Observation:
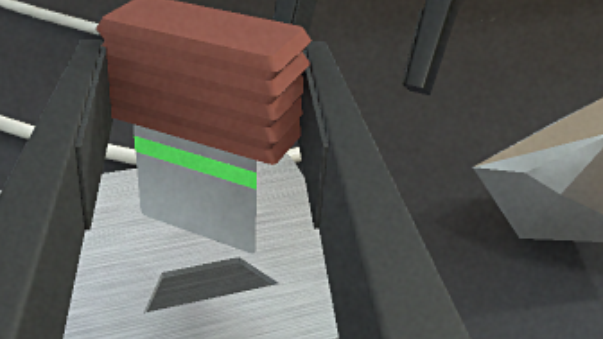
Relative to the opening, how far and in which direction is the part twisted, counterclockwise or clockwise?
It's twisted 45.4° clockwise.
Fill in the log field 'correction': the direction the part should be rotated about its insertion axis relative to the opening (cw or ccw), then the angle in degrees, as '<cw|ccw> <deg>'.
ccw 45.4
